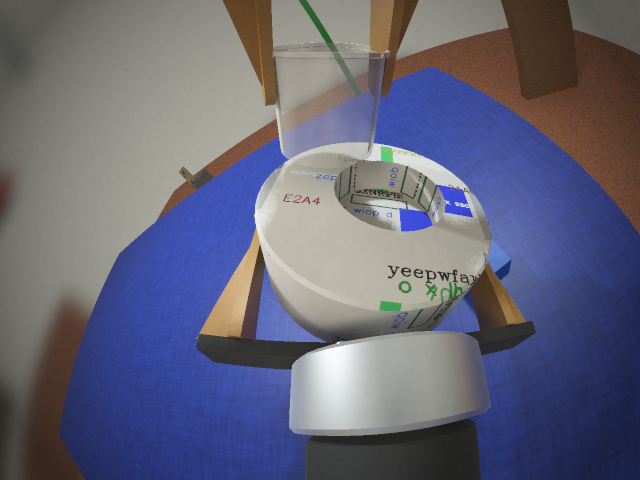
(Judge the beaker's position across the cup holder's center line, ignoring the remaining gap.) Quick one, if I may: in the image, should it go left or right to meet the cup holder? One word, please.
right
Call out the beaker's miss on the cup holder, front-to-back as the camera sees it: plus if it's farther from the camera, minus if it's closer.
+12.6 mm
